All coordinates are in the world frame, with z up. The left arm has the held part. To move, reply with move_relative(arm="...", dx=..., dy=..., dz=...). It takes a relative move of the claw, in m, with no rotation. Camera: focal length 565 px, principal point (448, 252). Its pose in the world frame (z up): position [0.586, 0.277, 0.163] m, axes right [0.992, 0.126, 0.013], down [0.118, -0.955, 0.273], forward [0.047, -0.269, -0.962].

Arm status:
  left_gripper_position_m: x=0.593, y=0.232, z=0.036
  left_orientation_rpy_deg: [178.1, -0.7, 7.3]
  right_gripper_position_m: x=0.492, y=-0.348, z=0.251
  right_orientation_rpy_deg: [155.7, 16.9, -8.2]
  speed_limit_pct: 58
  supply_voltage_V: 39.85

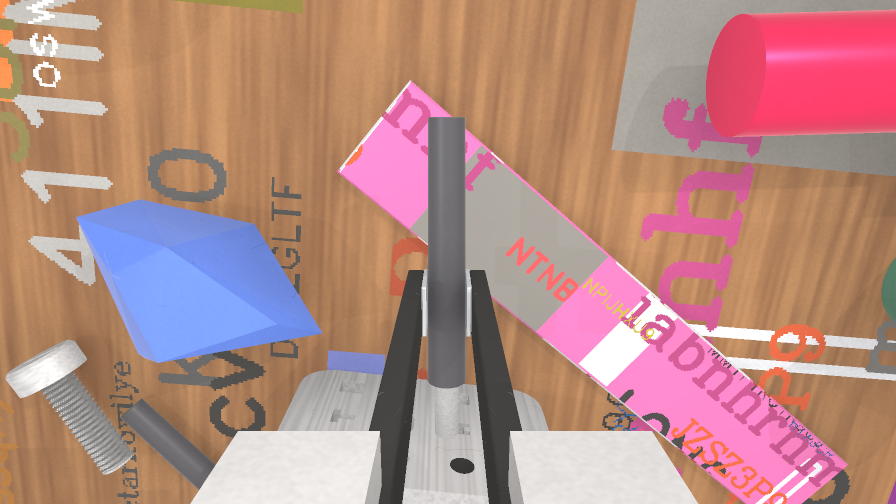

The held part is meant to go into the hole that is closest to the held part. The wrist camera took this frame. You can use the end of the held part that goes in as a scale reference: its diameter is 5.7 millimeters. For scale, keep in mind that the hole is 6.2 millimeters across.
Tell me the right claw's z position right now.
0.251 m
